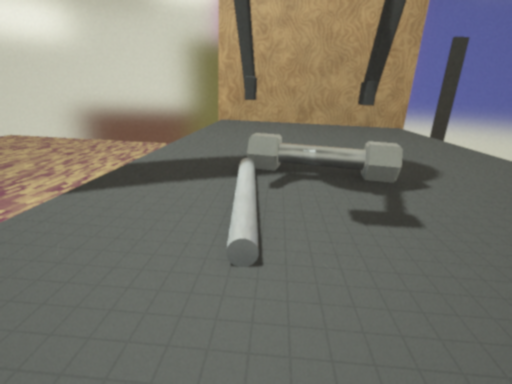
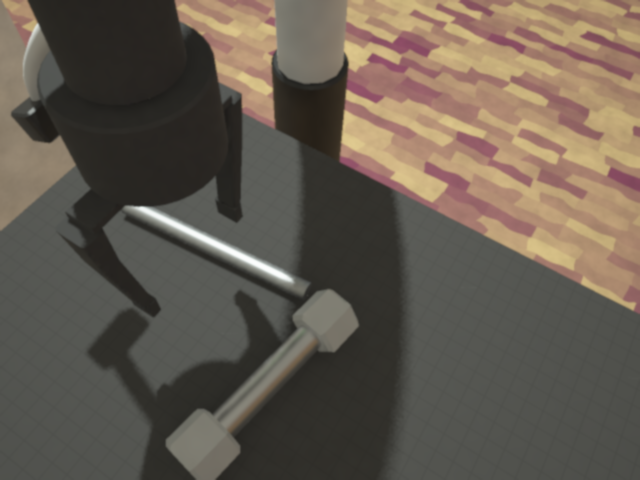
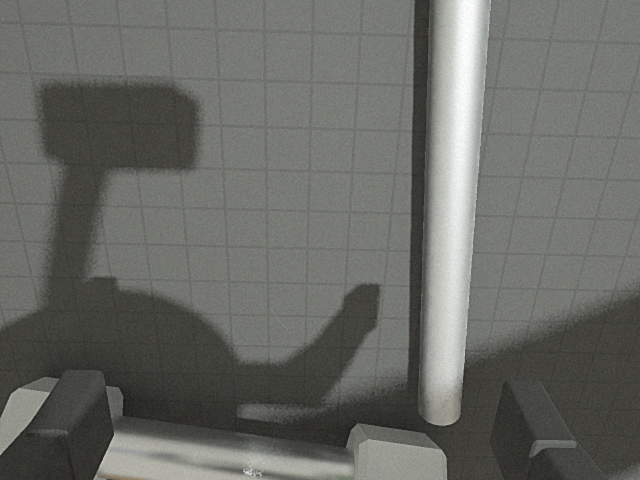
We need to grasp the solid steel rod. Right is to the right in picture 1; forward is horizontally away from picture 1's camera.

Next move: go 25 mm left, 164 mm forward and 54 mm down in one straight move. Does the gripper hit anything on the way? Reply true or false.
false
